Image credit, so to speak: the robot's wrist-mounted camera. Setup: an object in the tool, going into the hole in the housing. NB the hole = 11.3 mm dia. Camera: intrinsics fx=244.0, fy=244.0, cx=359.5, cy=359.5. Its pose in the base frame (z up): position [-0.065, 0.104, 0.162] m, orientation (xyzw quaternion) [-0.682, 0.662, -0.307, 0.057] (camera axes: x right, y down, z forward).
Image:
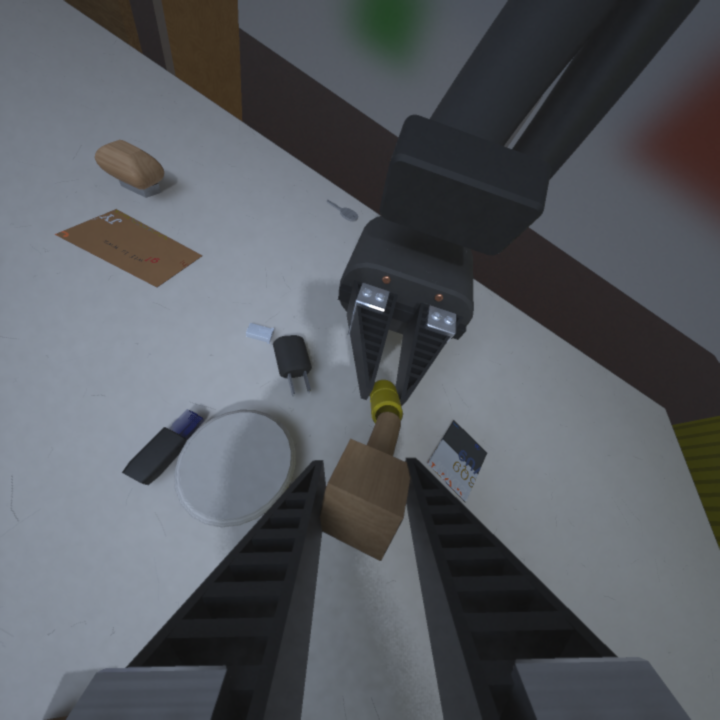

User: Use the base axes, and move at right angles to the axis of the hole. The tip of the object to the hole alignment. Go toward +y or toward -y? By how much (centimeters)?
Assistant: 0.01 cm +y
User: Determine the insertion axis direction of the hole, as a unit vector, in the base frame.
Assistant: [0.77, -0.26, -0.58]
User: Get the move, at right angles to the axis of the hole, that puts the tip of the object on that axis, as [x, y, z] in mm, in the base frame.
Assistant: [0.0, 0.1, -0.1]
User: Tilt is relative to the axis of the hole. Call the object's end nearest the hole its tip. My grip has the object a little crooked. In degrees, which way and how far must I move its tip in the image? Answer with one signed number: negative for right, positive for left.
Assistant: 18°
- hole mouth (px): [387, 415]
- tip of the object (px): [389, 422]
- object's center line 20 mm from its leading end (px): [378, 454]
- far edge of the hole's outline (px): [389, 425]
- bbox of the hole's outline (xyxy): [375, 404, 399, 425]
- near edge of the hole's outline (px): [385, 405]
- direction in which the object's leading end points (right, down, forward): [0.30, -0.37, 0.88]
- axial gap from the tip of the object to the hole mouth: 0.55 cm
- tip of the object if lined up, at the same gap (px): [388, 422]
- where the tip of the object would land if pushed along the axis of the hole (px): [387, 415]
